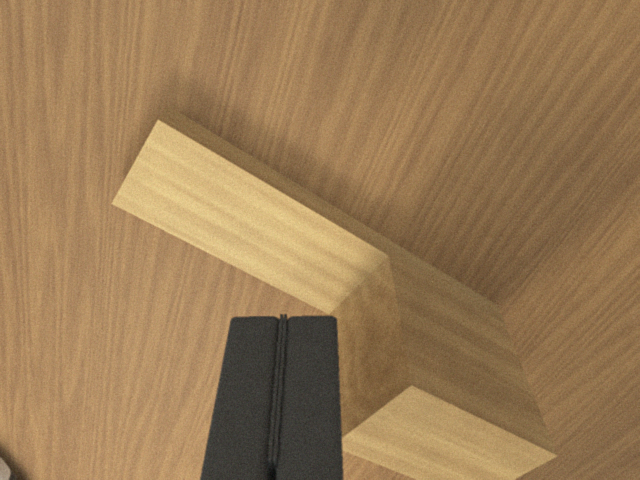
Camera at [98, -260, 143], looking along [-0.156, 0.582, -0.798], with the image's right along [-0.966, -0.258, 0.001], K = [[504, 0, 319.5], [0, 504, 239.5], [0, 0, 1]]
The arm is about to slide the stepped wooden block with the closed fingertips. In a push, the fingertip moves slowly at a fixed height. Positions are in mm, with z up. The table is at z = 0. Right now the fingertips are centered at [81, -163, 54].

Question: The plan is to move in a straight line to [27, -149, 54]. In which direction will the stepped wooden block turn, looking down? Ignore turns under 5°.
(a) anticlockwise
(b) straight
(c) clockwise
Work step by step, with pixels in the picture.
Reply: The push goes from [285, 333] to [456, 398].
In the picture, it goes mostly right.
The center of mass is at [395, 337]. Projected to the push's height, it's at [406, 408].
The push's line passes above the center of mass.
Pushing right, above the center of mass, turns it clockwise.
Answer: c
